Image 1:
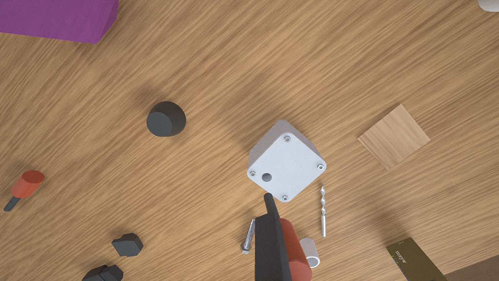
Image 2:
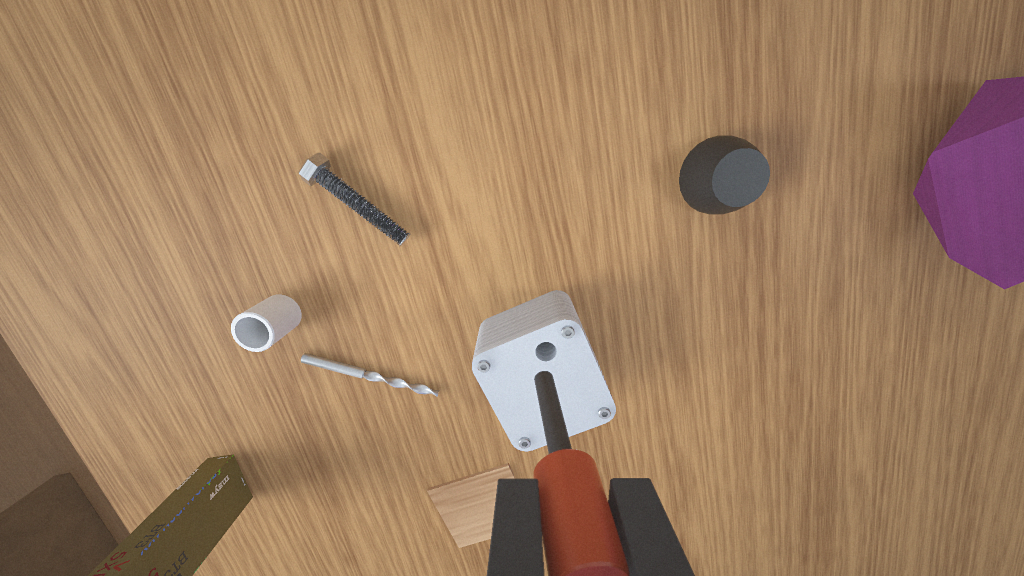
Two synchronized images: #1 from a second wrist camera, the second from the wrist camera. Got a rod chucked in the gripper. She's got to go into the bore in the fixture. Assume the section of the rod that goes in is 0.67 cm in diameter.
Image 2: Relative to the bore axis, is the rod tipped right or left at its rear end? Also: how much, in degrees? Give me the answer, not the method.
4 degrees right
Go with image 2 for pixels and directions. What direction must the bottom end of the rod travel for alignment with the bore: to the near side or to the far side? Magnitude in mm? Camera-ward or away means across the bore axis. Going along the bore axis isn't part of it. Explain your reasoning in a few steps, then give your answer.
Image 2: leading end at (543, 377), bore at (546, 351)
Image 1: leading end at (268, 196), bore at (266, 177)
Let g be the gap along the axis, d the offset away from image 2's camera, and s the offset to the right in image 2
s ≈ -2.2 mm
In image 2 it looks 8.8 mm out along the axis: 0.46 g + 0.89 d + 0.01 s = 8.8
In image 1 it looks 13.8 mm out along the axis: 0.54 g - 0.41 d - 0.74 s = 13.8
Solving: g = 21.6 mm, d = -1.2 mm
Final answer: 1.2 mm to the far side
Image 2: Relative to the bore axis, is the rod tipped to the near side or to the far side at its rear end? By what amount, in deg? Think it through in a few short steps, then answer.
If it were straight, the rod would be seen about 31° from end-on
It's seen about 41° from end-on
Its rear end leans 41 - 31 = 10° to the far side, so its leading end points to the near side
Final answer: 10 degrees to the far side
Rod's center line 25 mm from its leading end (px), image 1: (274, 217)
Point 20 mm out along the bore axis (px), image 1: (267, 192)
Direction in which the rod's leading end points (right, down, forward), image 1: [-0.06, -0.22, 0.97]
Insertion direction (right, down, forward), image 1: [0.04, -0.37, 0.93]
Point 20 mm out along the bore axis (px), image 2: (549, 377)
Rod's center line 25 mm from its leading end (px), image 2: (556, 432)
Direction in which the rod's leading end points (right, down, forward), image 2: [-0.08, -0.45, 0.89]
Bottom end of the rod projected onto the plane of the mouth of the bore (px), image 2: (540, 349)
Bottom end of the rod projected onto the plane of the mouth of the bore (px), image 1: (266, 180)
